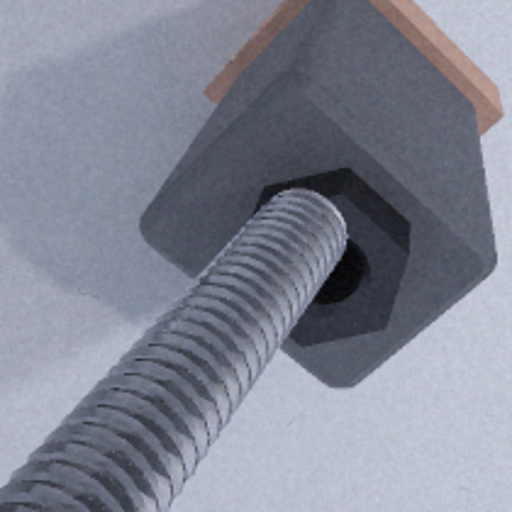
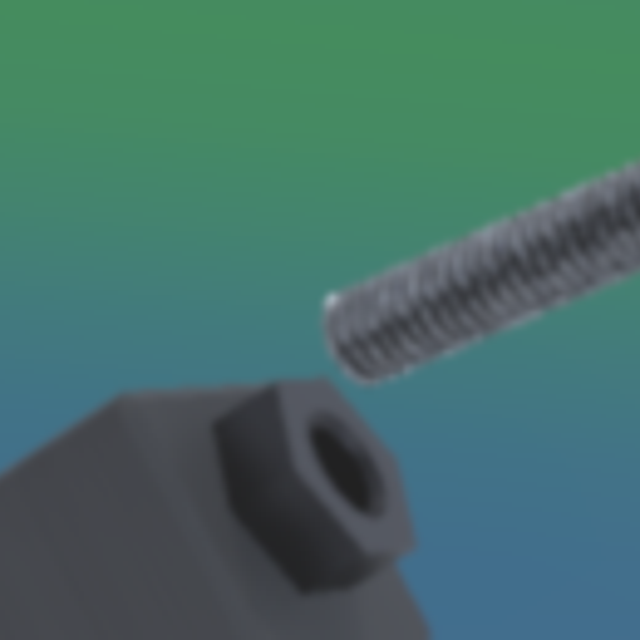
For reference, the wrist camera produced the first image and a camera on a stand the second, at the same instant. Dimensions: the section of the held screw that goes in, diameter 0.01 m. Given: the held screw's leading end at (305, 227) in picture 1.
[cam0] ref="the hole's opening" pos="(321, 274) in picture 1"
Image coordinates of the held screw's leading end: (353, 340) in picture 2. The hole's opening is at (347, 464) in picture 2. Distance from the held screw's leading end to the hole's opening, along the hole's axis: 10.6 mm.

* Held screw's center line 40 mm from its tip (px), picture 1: (93, 493)
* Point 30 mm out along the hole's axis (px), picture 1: (285, 433)
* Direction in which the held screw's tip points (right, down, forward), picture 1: [0.24, -0.43, 0.87]
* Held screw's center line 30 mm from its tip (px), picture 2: (592, 237)
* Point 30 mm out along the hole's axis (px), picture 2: (583, 312)
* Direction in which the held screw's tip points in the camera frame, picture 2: [-0.74, 0.30, 0.60]
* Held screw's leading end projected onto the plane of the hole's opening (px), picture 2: (271, 394)
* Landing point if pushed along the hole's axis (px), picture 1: (317, 188)

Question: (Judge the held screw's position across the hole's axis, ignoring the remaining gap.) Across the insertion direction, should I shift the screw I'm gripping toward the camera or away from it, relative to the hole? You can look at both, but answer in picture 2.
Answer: I should shift it away from the camera.

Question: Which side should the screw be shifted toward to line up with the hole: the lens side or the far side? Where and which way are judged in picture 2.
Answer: the far side

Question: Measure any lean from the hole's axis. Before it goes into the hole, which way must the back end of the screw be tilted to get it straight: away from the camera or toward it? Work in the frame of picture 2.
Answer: The back end must be tilted 11.1° away from the camera.

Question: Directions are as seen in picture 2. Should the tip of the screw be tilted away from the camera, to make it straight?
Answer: No

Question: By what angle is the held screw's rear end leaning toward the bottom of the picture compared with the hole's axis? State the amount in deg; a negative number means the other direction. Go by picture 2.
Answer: +8.3

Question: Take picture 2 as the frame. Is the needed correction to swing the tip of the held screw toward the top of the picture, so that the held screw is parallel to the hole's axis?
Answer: No

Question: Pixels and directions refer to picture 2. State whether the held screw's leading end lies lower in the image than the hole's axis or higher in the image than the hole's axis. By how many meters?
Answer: Higher, 0.0100 m

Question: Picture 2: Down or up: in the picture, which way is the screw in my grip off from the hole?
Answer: up
